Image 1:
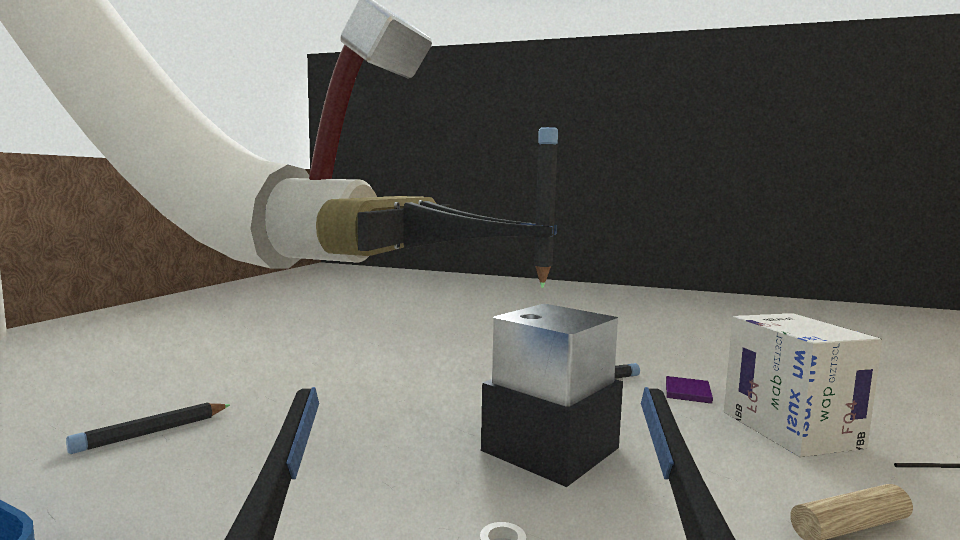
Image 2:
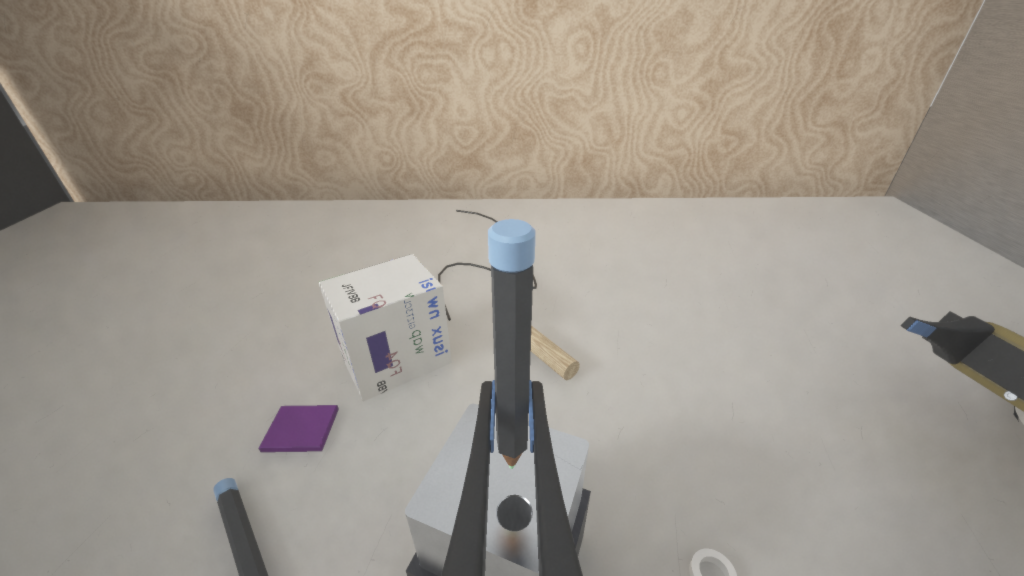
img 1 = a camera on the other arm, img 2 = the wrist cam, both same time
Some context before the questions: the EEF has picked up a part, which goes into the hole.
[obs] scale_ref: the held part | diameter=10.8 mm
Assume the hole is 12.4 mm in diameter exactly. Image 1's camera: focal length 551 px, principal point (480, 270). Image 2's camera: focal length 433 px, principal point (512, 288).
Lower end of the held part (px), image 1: (542, 287)
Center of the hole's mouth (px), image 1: (530, 316)
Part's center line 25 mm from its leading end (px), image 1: (543, 245)
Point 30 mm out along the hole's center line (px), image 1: (532, 266)
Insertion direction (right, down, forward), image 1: [-0.02, 0.99, 0.15]
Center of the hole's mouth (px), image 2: (514, 512)
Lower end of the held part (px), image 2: (511, 467)
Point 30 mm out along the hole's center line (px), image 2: (513, 462)
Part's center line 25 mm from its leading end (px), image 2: (511, 420)
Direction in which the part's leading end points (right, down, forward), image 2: [0.00, 0.82, 0.57]
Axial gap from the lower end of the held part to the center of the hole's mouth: 18 mm
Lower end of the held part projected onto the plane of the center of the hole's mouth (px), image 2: (512, 496)
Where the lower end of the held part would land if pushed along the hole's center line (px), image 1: (541, 317)
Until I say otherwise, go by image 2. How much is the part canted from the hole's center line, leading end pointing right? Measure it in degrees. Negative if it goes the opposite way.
0
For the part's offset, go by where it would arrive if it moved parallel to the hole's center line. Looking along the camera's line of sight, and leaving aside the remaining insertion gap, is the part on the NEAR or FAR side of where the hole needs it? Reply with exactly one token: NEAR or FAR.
FAR
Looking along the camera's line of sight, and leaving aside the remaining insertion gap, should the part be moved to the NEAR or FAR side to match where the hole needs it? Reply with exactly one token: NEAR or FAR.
NEAR
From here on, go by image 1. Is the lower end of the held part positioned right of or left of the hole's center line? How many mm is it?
6 mm right
